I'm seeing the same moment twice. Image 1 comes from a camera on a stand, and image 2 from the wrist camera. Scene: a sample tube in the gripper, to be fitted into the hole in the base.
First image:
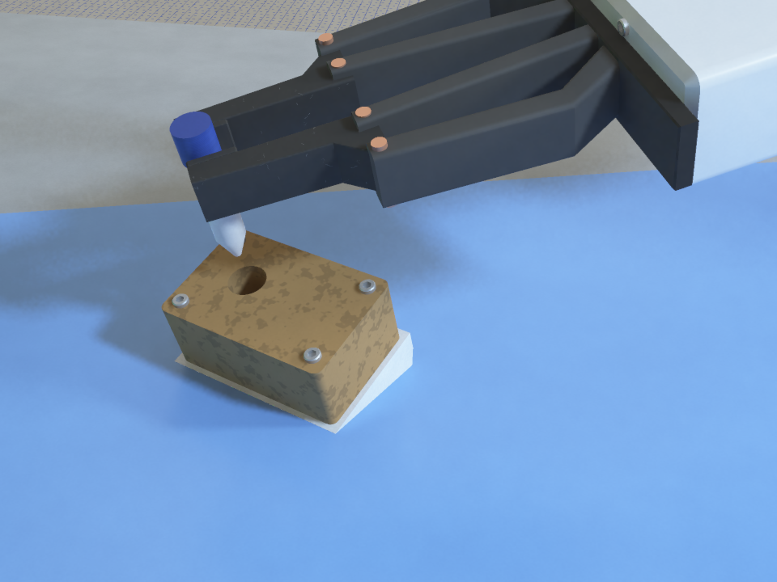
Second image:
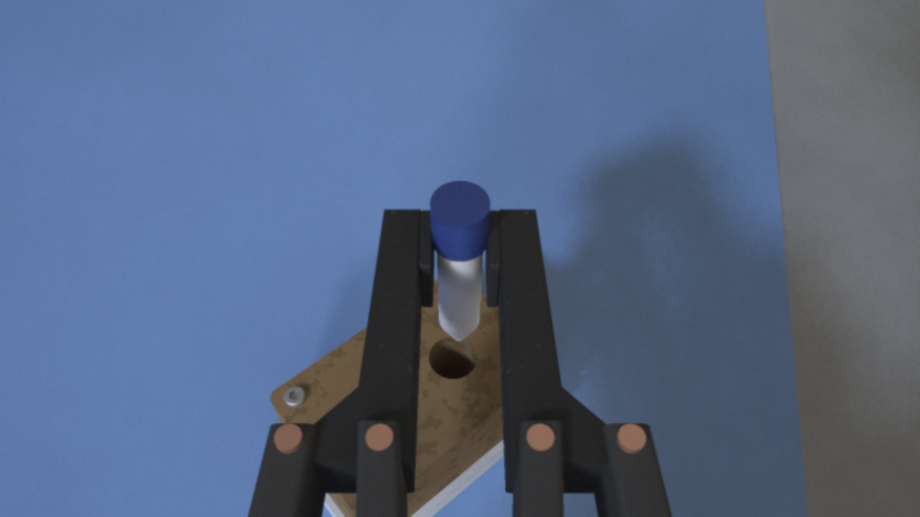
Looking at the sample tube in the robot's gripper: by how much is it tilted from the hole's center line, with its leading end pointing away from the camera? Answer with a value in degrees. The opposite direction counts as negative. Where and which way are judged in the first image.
+1
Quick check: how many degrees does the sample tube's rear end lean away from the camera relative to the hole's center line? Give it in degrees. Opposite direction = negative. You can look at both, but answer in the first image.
-1
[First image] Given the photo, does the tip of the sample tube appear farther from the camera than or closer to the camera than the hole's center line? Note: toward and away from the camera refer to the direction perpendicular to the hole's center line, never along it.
Farther
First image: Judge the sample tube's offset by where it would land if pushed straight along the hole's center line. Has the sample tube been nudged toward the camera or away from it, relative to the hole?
Away from it
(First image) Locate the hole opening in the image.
(247, 280)
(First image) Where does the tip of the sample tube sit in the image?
(237, 253)
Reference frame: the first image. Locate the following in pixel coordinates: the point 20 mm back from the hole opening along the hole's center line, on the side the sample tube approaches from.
(231, 237)
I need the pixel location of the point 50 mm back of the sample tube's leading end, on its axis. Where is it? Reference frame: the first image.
(193, 132)
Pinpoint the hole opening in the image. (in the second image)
(453, 357)
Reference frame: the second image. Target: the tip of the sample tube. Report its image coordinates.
(459, 336)
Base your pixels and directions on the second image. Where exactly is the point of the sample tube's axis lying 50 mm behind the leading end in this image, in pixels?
(460, 212)
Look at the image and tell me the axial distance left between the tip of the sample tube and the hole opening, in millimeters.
11.1 mm
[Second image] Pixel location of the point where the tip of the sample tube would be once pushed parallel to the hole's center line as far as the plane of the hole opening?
(458, 357)
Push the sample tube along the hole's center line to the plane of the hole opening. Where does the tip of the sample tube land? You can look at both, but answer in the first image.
(246, 277)
